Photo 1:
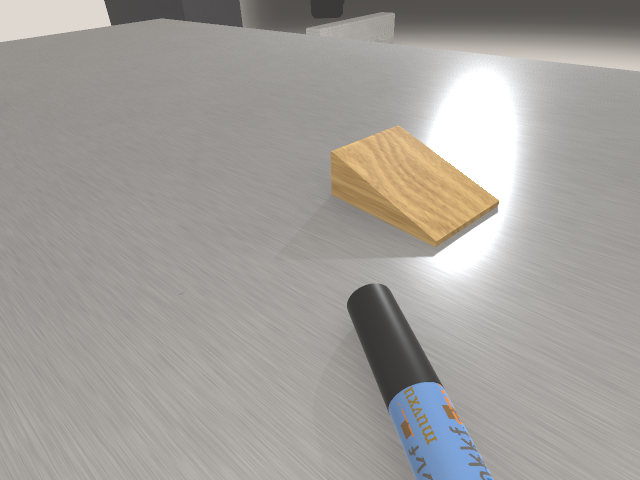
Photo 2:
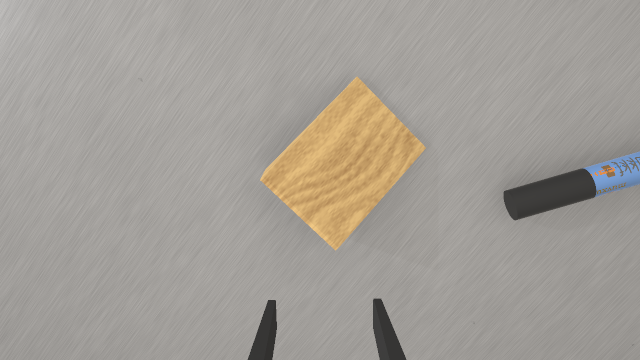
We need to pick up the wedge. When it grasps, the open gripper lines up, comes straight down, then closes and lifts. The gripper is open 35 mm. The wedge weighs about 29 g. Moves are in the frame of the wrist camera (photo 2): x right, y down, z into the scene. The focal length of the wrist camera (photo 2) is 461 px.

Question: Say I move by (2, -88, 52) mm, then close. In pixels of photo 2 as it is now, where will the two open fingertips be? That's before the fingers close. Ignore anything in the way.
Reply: (291, 96) and (365, 95)

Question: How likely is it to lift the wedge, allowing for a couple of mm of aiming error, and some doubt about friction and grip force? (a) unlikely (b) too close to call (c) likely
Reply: a
